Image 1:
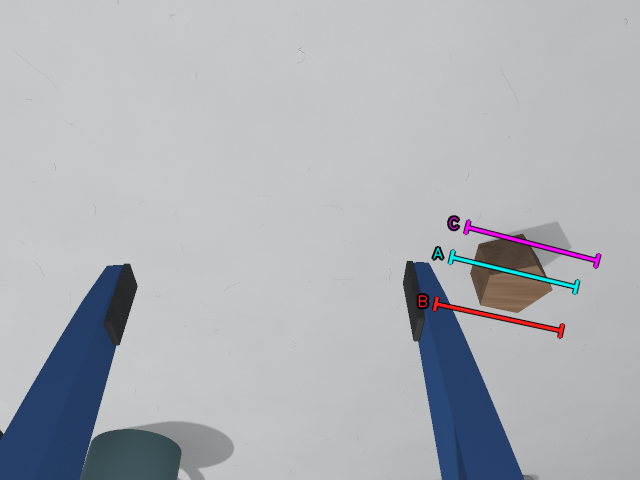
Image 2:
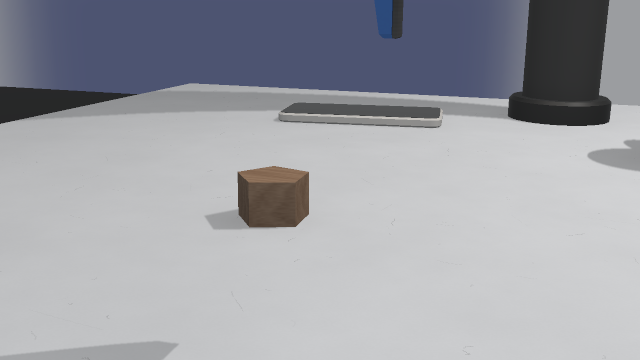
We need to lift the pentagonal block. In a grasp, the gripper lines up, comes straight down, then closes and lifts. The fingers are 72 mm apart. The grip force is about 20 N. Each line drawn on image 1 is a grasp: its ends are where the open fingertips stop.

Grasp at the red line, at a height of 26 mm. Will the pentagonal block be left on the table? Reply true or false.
true
